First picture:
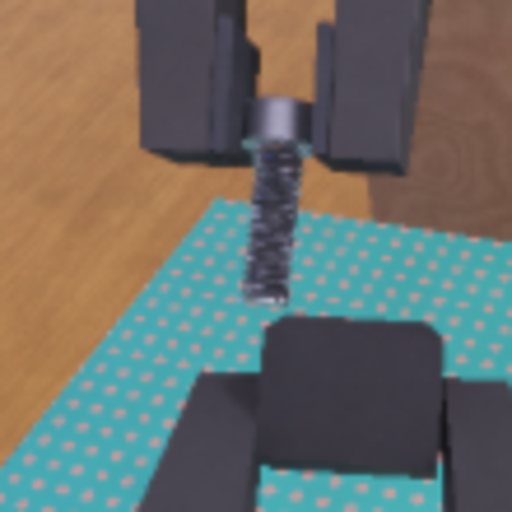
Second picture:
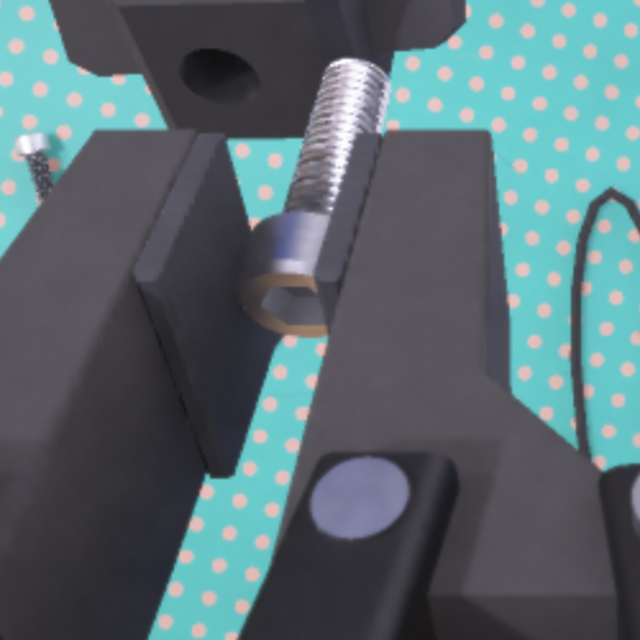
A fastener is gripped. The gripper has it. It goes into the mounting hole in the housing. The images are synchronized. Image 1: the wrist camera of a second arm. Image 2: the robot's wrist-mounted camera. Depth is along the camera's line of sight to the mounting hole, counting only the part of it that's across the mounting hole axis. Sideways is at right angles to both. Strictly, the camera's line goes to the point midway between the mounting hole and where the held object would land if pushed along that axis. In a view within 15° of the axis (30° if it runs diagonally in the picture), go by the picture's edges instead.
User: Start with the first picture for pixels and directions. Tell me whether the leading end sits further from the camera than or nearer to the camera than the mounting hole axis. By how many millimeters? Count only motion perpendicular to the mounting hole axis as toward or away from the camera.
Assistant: 0 mm
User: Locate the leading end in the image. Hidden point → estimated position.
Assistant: (265,304)
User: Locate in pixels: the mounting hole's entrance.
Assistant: (375,330)
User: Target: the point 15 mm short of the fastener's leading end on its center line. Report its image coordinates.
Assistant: (278,176)
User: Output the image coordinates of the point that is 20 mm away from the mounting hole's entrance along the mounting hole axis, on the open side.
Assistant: (386,160)
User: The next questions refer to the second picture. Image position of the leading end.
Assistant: (357,82)
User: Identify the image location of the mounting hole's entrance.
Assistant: (219,77)
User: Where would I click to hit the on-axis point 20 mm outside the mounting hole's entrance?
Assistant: (158,261)
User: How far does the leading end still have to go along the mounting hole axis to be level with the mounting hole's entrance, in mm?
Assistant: 2 mm
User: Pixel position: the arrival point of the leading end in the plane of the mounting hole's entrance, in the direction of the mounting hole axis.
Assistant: (361,65)
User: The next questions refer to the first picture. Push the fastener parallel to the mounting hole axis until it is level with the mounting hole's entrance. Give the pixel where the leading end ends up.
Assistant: (263,322)
